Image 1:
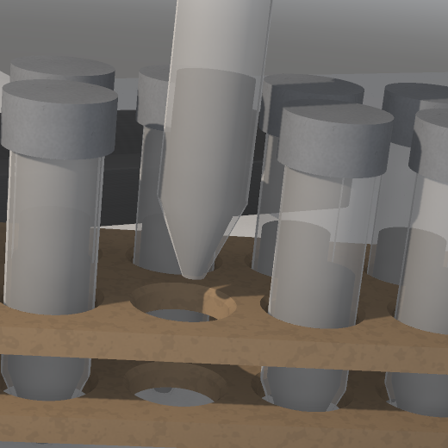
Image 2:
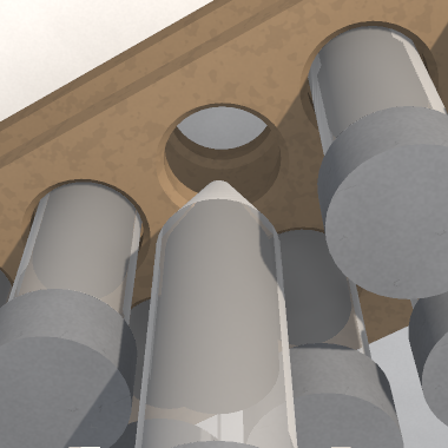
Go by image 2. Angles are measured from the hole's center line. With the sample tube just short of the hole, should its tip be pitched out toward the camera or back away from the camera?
Back away from the camera
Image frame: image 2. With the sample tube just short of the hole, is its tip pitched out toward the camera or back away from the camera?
Out toward the camera
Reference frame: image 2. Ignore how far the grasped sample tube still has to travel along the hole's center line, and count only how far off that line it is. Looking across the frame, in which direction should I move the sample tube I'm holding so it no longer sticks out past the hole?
To the right.
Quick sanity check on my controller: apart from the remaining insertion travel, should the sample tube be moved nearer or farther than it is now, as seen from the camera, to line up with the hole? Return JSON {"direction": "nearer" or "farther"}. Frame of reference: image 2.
{"direction": "nearer"}
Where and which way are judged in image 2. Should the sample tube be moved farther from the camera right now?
No
